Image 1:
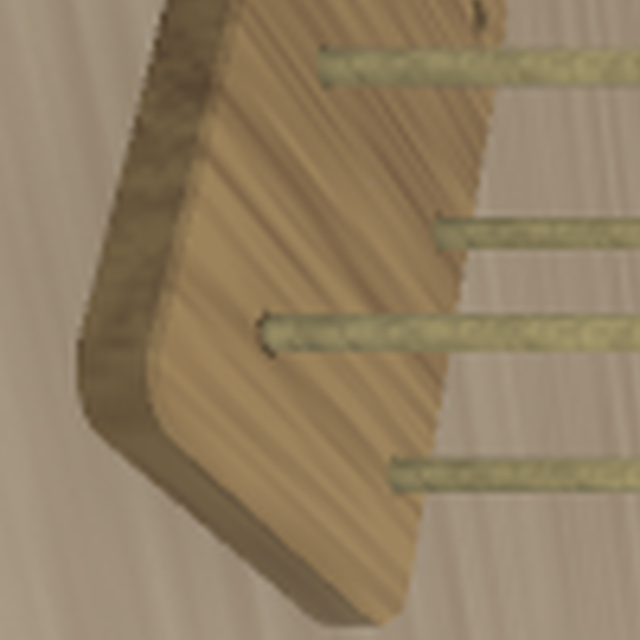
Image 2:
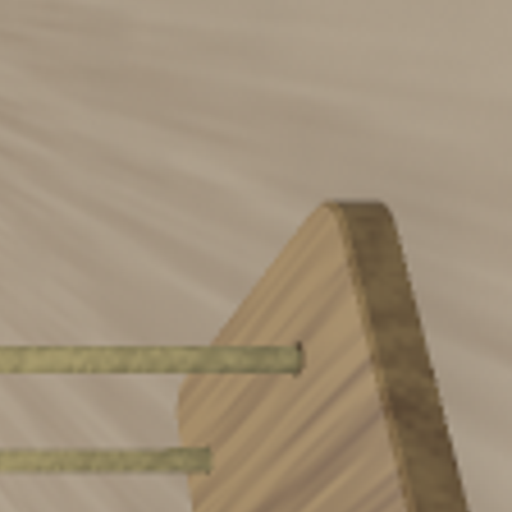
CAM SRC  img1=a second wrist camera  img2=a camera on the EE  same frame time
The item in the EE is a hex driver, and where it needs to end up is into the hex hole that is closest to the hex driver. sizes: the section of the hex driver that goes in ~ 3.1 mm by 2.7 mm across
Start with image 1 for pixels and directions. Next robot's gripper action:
It's lined up and straight, so slide it straight in.
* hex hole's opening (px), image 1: (268, 334)
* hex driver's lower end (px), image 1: (270, 333)
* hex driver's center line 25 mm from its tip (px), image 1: (583, 333)
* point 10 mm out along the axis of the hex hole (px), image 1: (393, 333)
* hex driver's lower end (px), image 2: (295, 359)
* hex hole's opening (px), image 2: (296, 359)
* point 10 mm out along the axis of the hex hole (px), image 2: (208, 359)
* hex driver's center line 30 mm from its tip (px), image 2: (29, 360)
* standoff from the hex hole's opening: 0.2 mm
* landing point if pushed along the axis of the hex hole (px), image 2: (296, 359)
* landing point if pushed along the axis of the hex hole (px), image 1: (268, 333)
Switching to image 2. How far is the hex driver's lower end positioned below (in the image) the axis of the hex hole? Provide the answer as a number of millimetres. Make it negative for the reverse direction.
0.0
